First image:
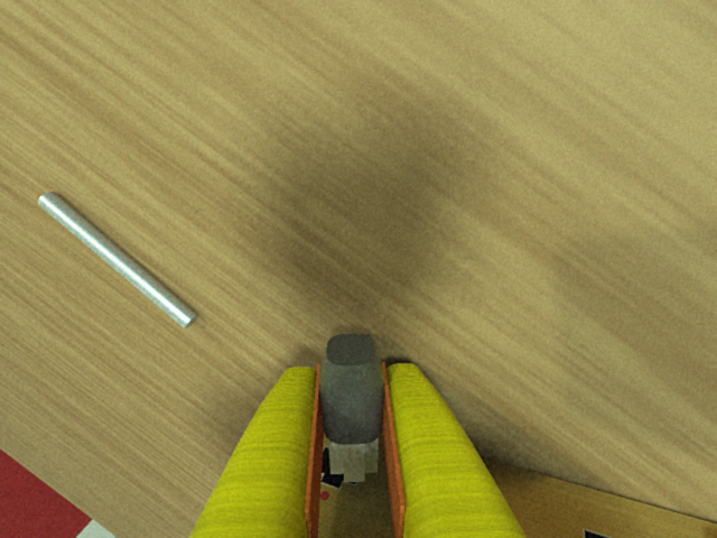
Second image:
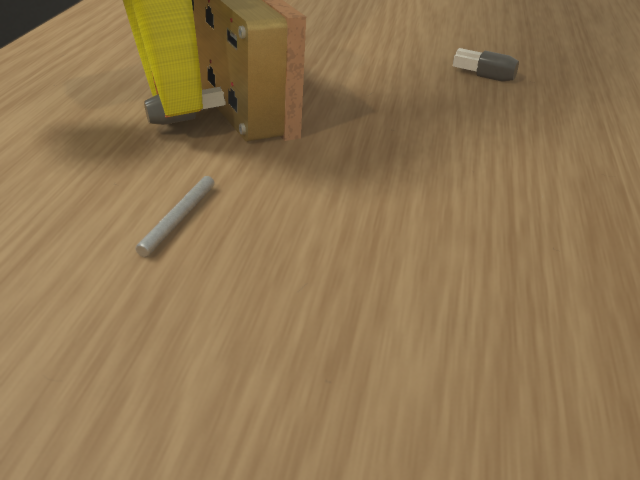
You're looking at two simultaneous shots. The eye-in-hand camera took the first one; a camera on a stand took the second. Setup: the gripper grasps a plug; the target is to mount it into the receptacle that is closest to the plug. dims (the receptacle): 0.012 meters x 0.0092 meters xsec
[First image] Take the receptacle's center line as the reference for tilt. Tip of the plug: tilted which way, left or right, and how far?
6.9° to the left
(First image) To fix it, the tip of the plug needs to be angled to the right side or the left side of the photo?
It needs to be angled to the right side.
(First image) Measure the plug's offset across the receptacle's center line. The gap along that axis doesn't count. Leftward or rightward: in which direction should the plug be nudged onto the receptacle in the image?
Leftward
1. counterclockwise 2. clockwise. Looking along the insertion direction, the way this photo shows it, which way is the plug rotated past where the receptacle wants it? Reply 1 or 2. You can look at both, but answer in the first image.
1
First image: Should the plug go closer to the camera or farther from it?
Farther
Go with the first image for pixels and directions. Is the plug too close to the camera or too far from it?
Too close
